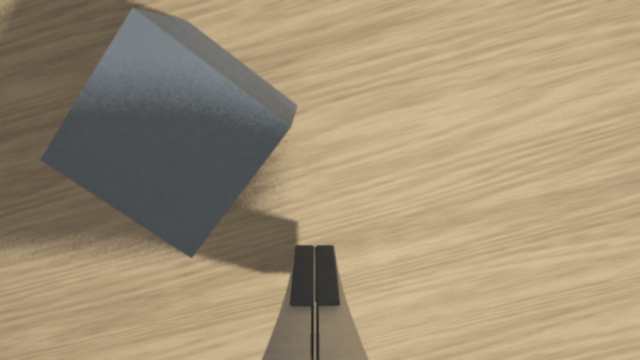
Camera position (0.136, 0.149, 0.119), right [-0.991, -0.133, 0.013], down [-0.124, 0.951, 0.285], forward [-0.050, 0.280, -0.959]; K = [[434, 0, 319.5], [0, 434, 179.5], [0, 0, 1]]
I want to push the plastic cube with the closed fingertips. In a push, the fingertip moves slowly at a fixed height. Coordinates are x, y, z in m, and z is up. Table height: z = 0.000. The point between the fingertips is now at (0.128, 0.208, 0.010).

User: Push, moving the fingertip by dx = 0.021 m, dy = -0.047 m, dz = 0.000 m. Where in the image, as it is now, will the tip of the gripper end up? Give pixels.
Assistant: (253, 93)

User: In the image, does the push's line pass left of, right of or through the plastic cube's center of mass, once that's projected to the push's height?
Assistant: Right of it

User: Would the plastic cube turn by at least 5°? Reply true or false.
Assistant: true
